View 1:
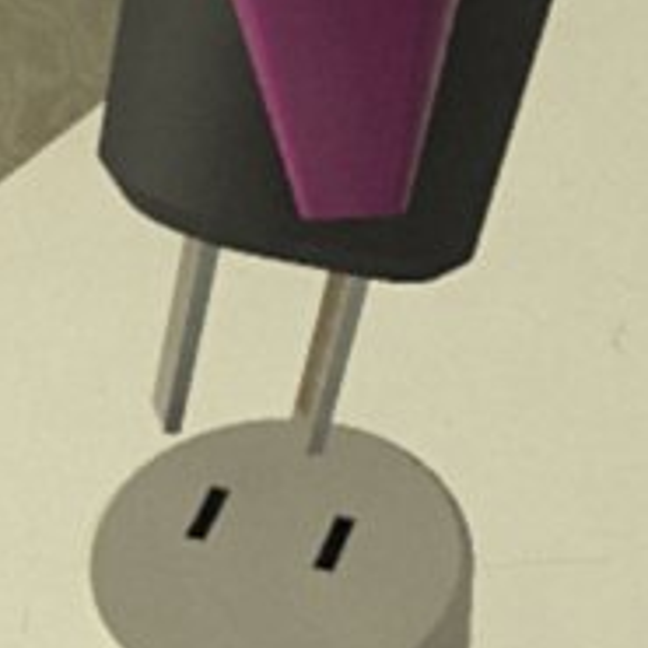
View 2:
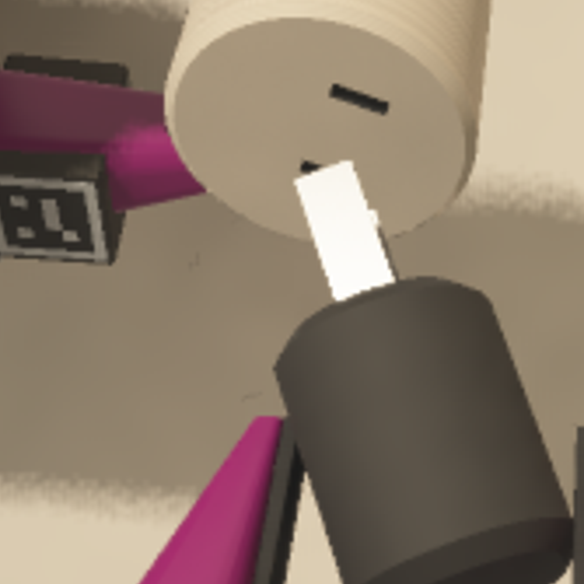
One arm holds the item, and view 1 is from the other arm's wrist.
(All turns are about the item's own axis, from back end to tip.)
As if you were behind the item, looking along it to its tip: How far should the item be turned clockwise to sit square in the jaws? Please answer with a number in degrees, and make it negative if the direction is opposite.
5
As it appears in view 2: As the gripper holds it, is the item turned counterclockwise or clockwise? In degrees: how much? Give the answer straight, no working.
Counterclockwise, 5°
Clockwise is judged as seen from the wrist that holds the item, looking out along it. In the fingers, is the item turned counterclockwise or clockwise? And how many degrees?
Counterclockwise, 5°
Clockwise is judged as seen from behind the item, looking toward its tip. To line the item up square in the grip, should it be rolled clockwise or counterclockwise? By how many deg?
Clockwise, 5°
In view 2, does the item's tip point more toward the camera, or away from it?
Away
